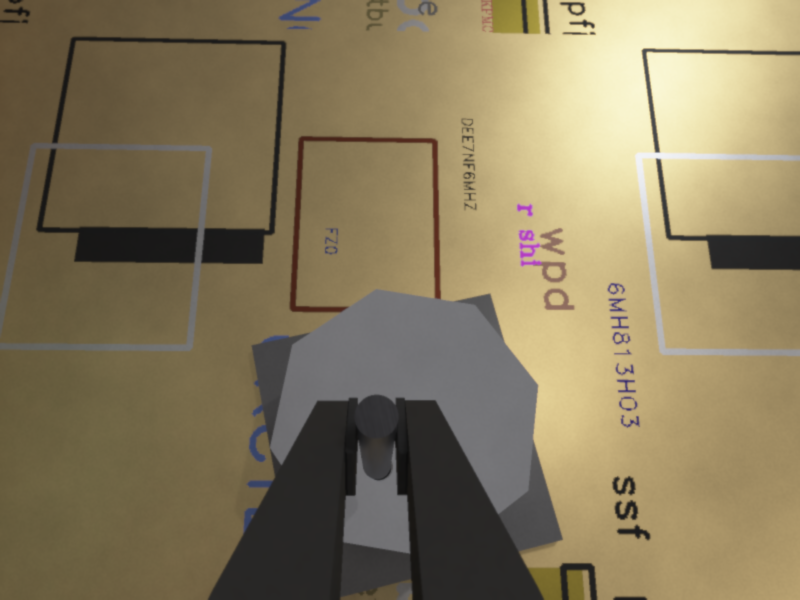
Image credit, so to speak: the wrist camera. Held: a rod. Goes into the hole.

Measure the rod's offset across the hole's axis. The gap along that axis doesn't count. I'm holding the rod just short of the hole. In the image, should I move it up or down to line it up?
up
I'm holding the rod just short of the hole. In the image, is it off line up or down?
down
